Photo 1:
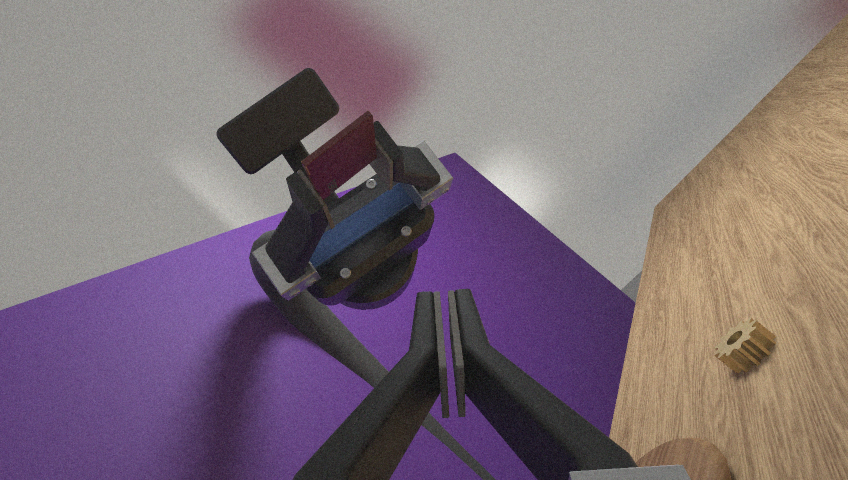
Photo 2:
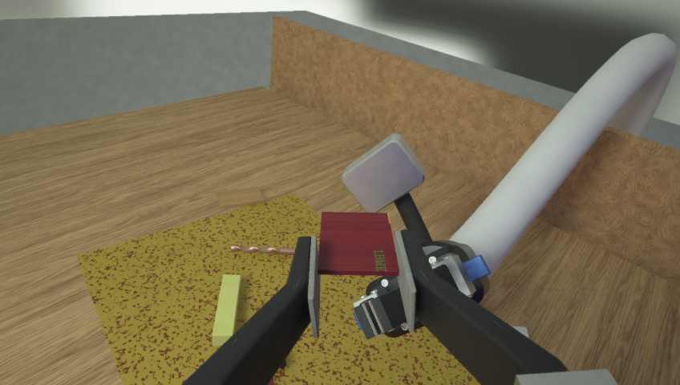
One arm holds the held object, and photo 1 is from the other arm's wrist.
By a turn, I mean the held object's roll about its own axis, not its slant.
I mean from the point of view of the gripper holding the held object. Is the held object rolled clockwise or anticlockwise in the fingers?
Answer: clockwise
